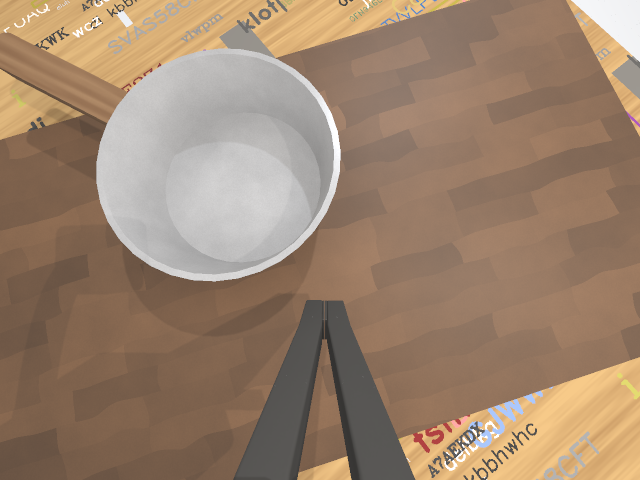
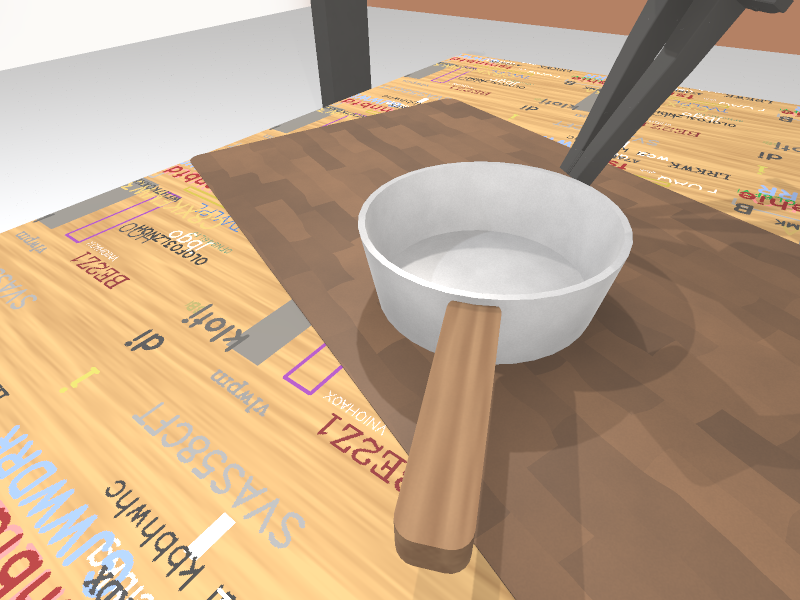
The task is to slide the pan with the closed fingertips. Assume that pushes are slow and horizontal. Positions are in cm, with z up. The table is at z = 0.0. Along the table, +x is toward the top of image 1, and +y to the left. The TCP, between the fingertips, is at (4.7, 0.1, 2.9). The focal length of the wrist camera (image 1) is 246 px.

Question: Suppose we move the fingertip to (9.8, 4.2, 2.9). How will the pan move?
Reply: It slides along with almost no turn.

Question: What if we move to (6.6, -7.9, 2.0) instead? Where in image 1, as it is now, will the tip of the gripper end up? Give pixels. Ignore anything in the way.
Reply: (457, 276)

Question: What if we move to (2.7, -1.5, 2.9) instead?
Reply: (354, 347)

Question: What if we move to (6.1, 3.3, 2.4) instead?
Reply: (270, 283)

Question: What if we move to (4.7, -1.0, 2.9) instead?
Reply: (344, 309)
